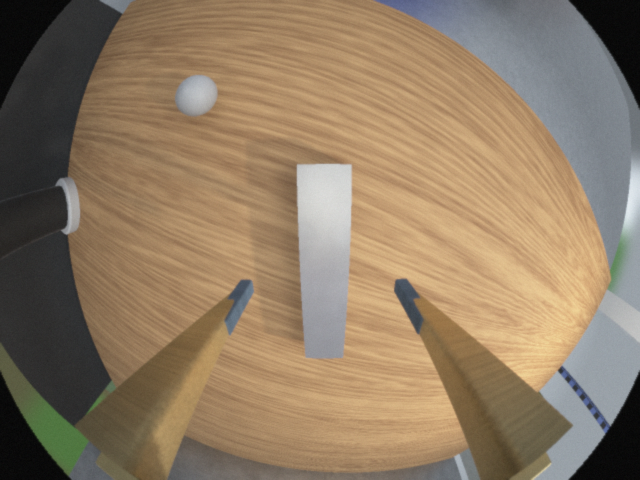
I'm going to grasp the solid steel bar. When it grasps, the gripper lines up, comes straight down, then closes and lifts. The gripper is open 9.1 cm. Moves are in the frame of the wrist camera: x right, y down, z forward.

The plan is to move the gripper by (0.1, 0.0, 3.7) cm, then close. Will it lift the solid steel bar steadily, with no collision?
Yes.

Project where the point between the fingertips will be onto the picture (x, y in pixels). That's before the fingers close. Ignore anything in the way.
(324, 277)

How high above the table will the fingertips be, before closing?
2.1 cm

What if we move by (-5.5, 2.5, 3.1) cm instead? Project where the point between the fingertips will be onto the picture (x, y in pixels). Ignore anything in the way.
(255, 307)

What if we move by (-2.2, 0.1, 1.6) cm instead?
(291, 283)

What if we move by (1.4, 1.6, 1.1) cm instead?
(343, 305)
